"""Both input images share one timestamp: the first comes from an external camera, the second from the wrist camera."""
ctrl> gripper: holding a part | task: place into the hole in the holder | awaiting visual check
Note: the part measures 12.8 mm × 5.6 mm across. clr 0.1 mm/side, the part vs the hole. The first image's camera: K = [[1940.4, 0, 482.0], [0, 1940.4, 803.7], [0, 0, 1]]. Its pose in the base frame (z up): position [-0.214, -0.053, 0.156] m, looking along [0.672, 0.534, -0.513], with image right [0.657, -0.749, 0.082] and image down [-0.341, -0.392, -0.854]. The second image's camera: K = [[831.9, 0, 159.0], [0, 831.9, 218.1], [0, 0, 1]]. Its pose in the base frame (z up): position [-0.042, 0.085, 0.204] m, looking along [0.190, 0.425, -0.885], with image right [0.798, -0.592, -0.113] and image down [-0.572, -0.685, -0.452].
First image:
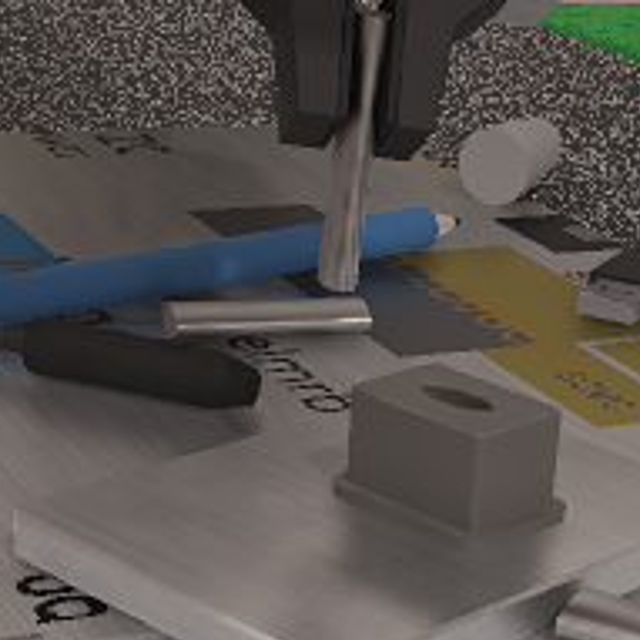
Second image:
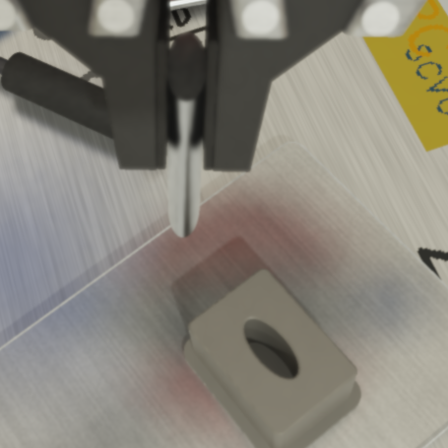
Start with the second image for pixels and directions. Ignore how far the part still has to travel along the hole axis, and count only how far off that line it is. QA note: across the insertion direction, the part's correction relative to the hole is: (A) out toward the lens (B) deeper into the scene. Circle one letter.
A

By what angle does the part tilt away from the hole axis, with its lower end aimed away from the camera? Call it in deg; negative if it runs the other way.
-3.3

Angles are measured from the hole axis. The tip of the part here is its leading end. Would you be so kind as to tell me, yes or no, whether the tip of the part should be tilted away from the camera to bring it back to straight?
Yes

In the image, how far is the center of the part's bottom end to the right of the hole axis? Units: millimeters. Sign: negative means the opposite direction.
-12.6

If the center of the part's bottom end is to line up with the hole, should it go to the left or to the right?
Right

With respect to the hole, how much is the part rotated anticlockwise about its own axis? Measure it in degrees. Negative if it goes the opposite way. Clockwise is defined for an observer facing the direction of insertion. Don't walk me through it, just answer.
-38.2

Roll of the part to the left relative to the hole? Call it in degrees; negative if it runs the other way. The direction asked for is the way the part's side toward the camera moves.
38.2
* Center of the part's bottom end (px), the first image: [336, 281]
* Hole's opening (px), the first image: [456, 396]
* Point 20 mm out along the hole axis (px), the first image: [467, 255]
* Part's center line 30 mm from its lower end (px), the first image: [364, 69]
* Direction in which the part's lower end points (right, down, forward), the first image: [-0.16, 0.89, 0.43]
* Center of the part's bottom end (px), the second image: [183, 206]
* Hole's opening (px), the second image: [270, 347]
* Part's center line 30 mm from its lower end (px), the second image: [186, 100]
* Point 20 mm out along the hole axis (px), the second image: [271, 306]
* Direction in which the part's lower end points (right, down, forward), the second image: [0.01, 0.51, 0.86]
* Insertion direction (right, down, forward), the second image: [0.11, 0.45, 0.89]
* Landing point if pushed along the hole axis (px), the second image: [187, 228]
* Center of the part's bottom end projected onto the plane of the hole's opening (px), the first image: [333, 341]

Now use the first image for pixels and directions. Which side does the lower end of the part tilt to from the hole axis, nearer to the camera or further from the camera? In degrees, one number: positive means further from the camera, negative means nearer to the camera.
-4.7

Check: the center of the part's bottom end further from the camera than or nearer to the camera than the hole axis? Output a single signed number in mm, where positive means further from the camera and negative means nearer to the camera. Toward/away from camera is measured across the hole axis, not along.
20.6
